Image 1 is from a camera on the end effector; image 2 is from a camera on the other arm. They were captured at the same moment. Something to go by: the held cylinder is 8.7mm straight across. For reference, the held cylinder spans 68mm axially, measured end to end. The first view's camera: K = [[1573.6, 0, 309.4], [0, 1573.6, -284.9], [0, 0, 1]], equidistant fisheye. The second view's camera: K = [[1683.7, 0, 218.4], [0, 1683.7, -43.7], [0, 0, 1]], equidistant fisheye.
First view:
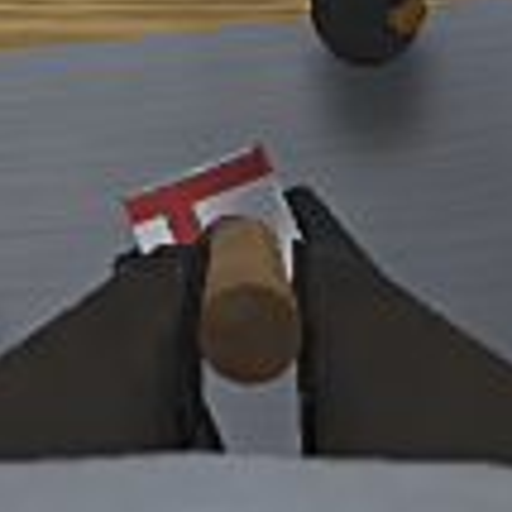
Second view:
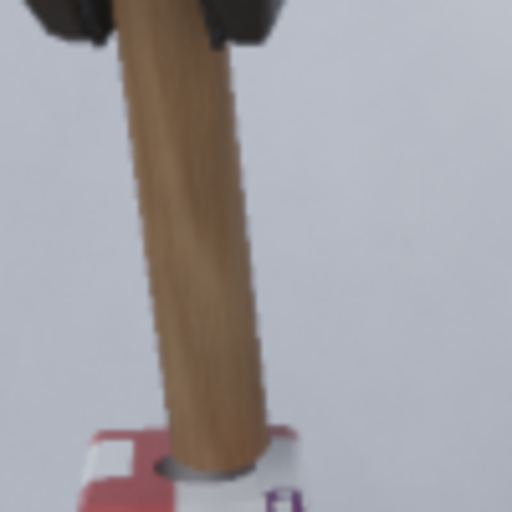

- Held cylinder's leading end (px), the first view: (246, 251)
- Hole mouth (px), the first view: (232, 248)
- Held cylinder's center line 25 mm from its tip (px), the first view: (247, 274)
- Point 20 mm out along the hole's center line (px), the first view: (227, 220)
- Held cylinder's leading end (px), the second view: (220, 443)
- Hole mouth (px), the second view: (204, 466)
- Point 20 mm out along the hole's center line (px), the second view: (199, 245)
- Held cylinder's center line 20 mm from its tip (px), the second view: (196, 240)
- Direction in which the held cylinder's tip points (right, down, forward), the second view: [0.10, 0.95, 0.29]
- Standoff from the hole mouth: 0.003 m
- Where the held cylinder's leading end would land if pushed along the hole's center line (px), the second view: (221, 471)
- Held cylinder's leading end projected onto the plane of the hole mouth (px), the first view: (246, 254)

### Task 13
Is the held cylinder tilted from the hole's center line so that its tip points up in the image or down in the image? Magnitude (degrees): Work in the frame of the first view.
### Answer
15° up

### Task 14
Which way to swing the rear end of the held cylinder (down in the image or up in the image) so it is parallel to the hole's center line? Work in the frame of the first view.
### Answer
Up

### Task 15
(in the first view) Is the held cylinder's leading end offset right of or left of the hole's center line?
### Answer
Right

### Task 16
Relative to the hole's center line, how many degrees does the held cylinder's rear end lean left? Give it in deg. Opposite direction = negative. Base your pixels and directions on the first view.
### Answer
-1

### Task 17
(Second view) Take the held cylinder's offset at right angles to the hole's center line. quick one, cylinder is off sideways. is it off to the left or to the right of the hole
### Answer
to the right

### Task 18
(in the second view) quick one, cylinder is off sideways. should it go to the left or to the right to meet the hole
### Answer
to the left
